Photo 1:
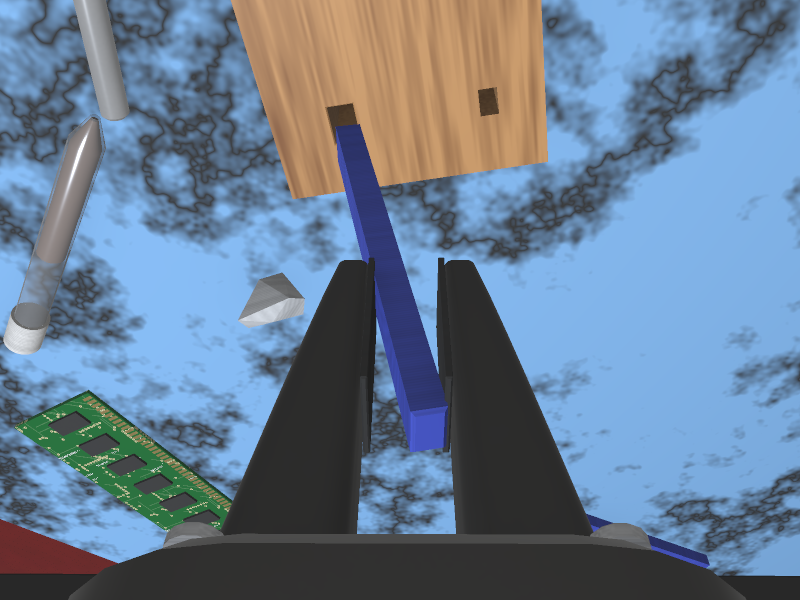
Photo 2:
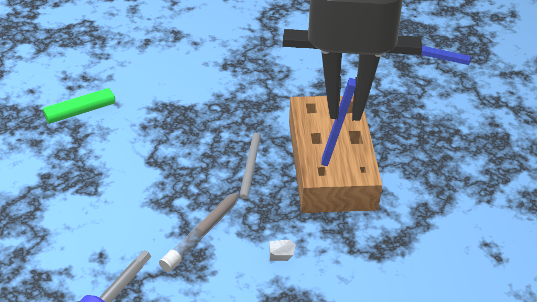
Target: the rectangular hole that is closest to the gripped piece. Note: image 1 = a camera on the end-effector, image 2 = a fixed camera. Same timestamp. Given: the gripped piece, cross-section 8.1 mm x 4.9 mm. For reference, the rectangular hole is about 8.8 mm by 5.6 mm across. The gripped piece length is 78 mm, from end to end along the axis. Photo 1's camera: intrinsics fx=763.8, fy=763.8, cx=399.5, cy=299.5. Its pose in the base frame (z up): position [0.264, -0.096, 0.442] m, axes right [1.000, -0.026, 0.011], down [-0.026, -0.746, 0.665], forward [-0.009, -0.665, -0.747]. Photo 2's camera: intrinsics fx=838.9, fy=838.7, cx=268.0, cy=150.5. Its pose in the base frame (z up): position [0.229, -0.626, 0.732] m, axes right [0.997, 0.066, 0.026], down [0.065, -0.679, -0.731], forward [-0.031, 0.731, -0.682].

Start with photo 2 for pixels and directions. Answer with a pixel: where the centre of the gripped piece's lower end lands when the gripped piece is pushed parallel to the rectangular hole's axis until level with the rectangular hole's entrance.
(323,170)
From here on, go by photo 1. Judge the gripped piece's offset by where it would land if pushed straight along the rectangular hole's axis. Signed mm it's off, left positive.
-1 mm
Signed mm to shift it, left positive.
1 mm
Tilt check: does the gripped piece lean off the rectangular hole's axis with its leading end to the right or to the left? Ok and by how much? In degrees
Left, 10 deg
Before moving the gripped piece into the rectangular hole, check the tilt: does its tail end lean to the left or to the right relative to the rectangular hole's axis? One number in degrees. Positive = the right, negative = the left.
10
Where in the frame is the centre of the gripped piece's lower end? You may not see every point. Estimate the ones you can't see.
(348,141)
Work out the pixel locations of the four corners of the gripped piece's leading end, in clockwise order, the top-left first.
(338,127), (356,125), (358,155), (340,157)
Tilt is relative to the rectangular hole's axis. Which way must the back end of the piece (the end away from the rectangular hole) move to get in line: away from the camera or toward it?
Away from the camera
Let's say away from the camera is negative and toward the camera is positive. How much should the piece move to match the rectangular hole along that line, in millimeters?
-1 mm
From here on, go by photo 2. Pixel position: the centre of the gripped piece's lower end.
(324,162)
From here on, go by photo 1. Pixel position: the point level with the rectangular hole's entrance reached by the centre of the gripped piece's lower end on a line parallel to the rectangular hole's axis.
(349,121)
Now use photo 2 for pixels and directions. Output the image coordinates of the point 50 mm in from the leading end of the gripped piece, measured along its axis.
(342,111)
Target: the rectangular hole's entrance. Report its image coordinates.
(322,171)
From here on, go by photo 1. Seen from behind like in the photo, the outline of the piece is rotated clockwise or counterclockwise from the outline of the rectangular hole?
clockwise
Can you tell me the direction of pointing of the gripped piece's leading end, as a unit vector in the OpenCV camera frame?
[-0.19, -0.64, 0.75]
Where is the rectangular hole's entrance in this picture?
(344,124)
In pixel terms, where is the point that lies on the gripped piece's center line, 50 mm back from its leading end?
(391,296)
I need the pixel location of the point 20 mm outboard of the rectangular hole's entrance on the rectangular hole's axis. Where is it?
(339,175)
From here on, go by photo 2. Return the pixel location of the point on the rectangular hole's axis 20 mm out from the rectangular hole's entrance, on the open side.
(323,151)
